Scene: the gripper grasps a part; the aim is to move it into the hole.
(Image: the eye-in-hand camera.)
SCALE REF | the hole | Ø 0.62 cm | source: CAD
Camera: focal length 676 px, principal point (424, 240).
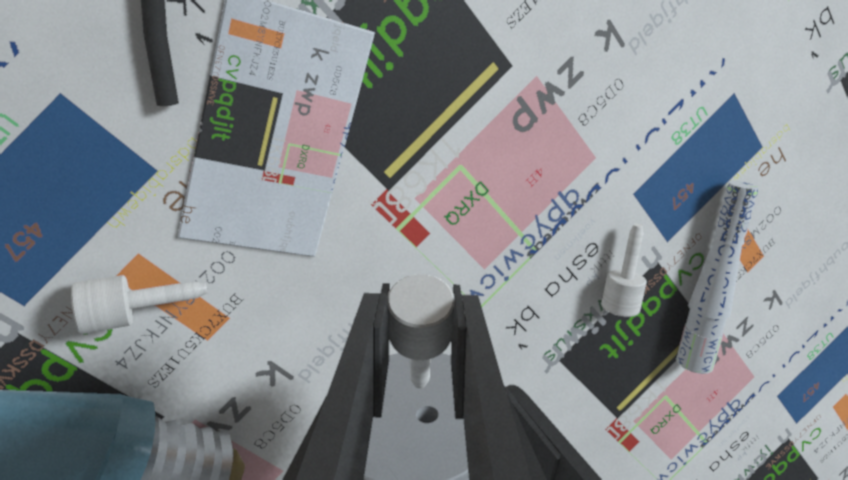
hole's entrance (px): (427, 414)
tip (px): (419, 383)
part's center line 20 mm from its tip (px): (420, 339)
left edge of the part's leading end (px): (413, 383)
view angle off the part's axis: 31 deg
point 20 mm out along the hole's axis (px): (423, 360)
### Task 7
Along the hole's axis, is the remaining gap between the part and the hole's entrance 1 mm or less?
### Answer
no
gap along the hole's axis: 12.0 mm
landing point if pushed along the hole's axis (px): (422, 414)
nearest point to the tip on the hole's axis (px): (425, 382)
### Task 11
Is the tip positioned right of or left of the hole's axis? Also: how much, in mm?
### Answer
1.4 mm left
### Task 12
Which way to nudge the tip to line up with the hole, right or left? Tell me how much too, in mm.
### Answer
1.4 mm right
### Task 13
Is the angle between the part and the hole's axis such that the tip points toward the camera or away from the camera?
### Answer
away
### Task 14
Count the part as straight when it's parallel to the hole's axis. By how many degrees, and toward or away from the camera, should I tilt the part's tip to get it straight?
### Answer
14 degrees, toward the camera.
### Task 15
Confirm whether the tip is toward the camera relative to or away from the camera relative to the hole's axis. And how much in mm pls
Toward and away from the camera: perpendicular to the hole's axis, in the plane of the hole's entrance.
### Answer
0.1 mm away
